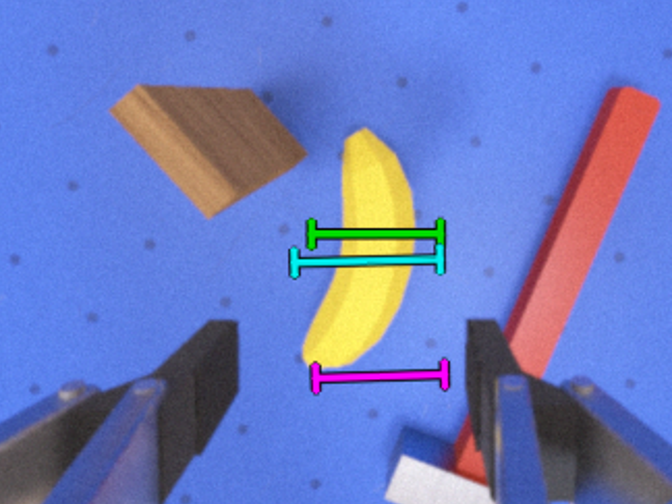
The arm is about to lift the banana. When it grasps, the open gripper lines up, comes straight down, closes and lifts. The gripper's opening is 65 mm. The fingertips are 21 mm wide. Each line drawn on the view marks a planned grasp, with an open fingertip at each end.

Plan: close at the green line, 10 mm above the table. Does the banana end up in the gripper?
Yes
